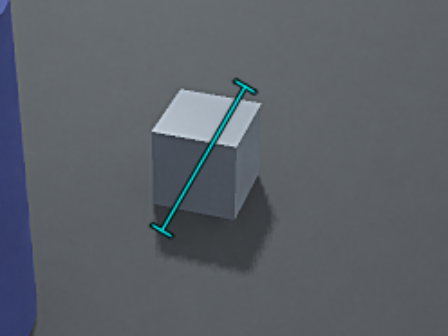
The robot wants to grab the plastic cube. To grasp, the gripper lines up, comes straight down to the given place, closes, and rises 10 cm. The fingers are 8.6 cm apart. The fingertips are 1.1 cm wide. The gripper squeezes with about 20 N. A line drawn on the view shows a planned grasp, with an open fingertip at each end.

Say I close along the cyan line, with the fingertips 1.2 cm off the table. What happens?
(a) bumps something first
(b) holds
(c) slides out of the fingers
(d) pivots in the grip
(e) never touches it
b
